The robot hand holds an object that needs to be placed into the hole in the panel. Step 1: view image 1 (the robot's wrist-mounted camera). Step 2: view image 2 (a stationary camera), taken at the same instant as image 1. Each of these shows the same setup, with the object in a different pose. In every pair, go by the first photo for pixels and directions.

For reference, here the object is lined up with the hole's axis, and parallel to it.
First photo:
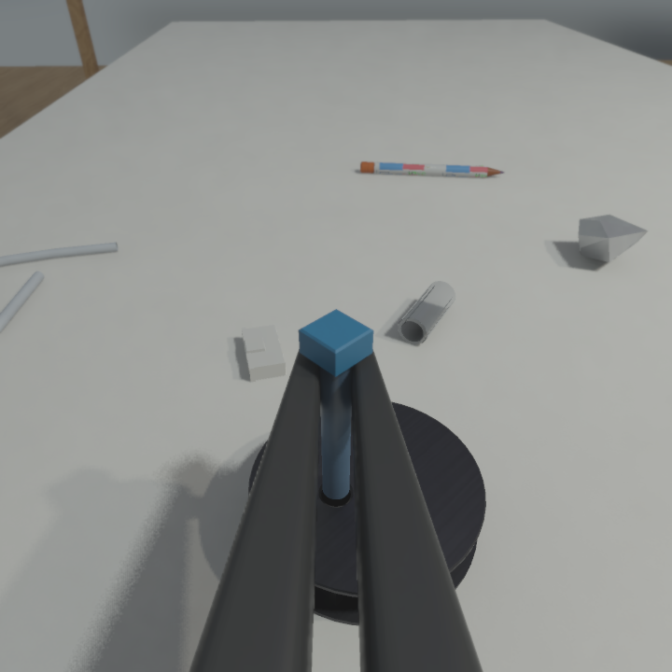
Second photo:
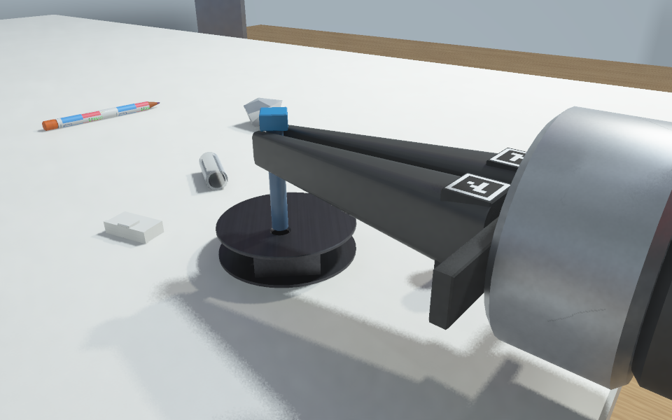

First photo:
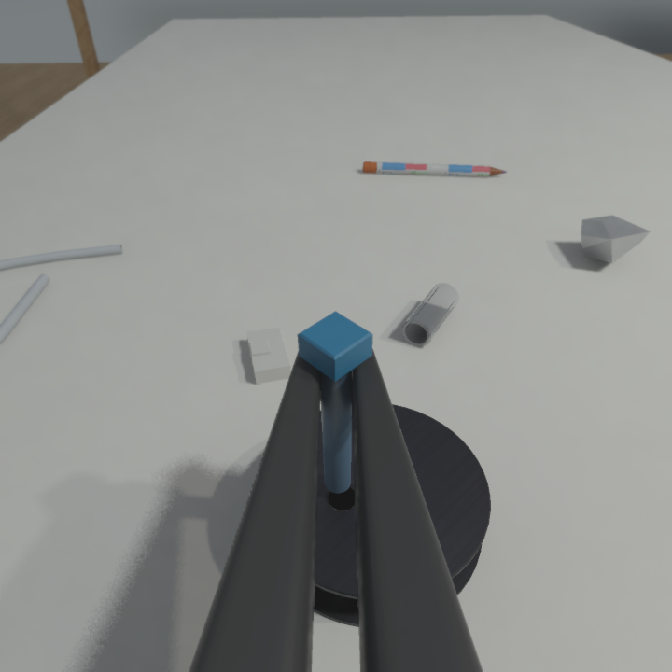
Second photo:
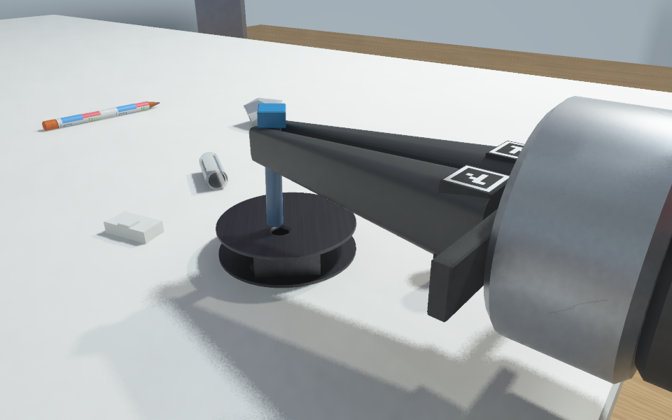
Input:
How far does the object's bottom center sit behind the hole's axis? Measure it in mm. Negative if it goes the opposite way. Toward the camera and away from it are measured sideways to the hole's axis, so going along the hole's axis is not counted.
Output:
2
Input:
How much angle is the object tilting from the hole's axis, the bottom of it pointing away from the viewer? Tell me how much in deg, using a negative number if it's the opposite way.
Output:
3
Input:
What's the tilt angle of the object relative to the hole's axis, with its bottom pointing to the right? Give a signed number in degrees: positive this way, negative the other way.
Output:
0
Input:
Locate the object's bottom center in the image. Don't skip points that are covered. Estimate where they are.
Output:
(337, 482)
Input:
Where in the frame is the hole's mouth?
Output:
(342, 496)
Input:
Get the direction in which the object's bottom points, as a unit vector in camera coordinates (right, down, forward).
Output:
[0.01, 0.76, 0.65]

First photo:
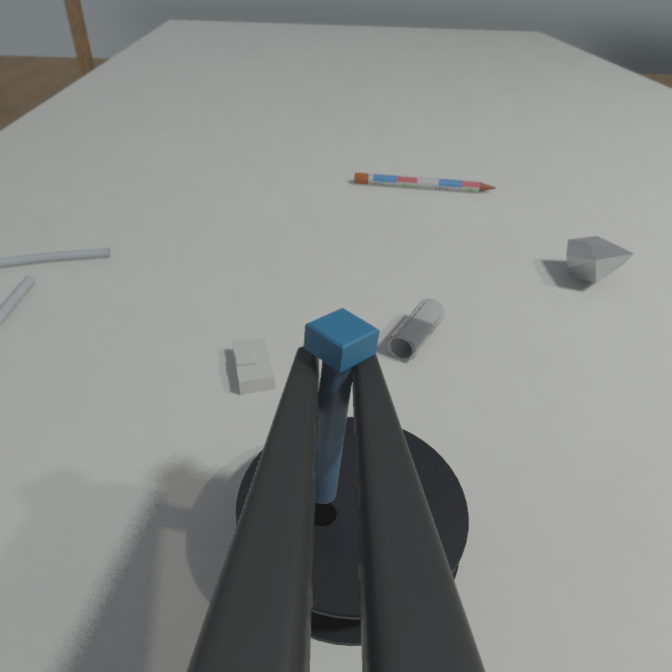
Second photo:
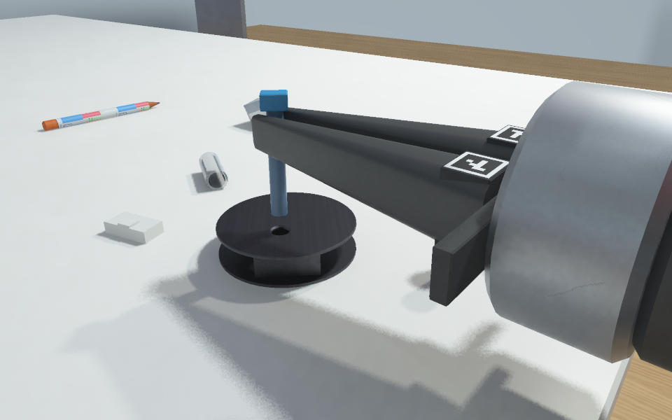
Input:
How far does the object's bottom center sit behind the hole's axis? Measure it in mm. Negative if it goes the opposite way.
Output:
0
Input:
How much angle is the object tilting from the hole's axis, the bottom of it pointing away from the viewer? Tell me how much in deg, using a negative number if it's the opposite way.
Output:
-3
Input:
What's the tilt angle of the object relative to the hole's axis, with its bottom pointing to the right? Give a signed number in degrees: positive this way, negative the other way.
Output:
-3
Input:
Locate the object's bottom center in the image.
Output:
(322, 494)
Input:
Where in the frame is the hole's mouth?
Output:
(322, 512)
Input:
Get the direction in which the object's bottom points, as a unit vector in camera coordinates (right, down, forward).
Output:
[-0.09, 0.82, 0.56]

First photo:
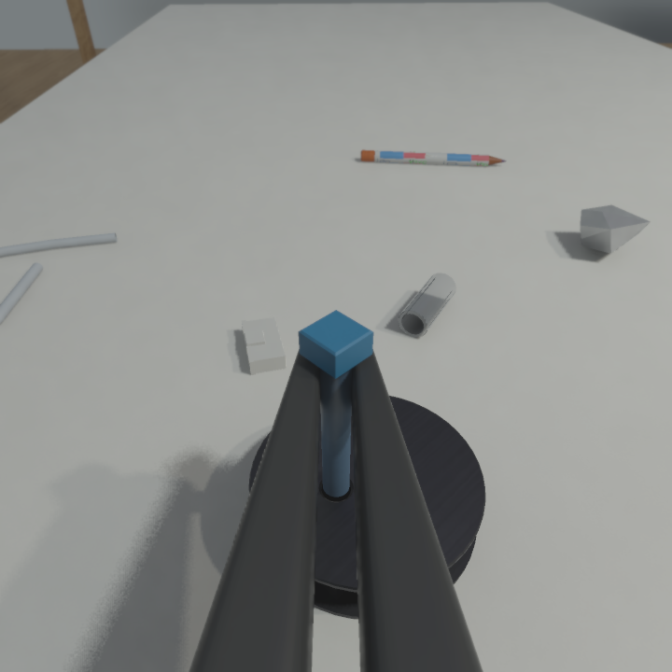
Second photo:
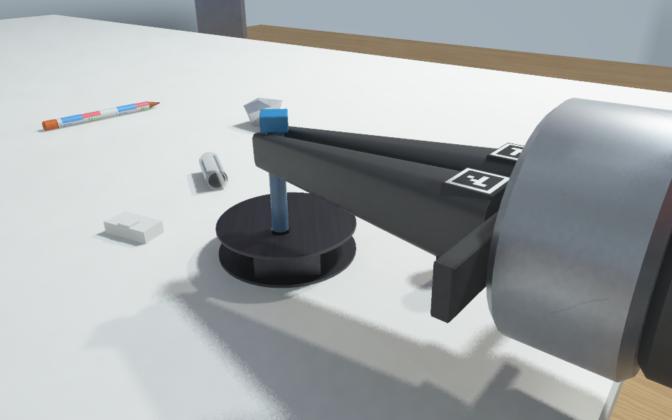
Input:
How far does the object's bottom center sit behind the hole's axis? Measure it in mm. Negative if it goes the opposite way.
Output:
0
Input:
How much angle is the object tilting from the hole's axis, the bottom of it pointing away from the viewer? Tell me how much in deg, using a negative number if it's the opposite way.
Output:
0
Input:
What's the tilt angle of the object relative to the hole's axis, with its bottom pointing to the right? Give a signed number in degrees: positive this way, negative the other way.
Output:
0
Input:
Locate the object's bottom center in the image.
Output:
(336, 486)
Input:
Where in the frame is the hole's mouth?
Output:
(336, 487)
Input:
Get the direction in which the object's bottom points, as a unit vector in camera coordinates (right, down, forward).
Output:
[0.00, 0.78, 0.62]

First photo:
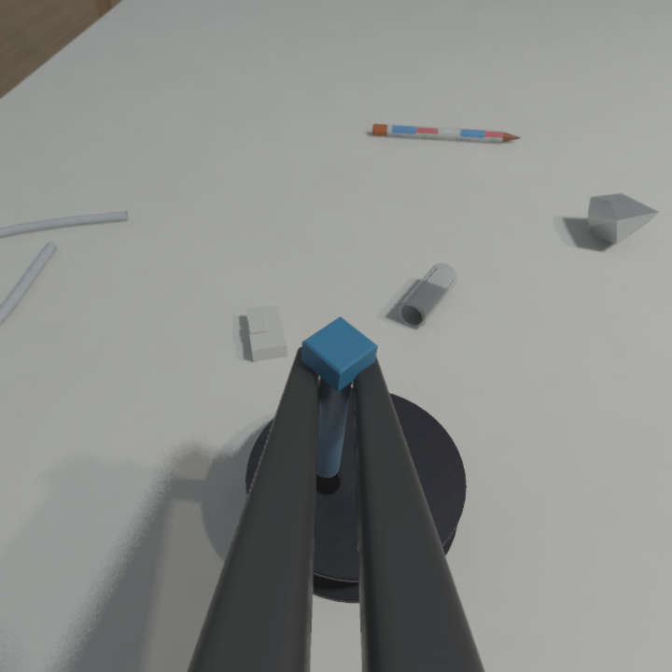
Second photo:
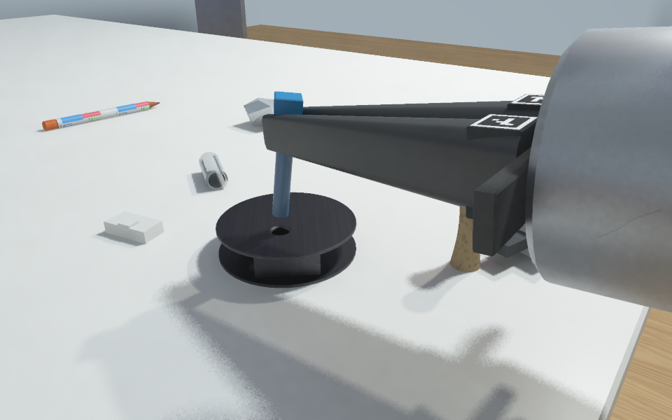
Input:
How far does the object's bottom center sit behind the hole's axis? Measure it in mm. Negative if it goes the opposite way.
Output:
0
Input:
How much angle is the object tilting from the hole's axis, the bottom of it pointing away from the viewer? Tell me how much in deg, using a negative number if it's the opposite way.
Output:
5
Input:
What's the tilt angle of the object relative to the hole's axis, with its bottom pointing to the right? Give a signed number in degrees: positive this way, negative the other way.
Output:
-4
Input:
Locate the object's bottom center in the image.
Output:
(326, 466)
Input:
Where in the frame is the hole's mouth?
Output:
(326, 481)
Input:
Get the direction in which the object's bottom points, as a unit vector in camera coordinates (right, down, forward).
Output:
[-0.07, 0.66, 0.75]
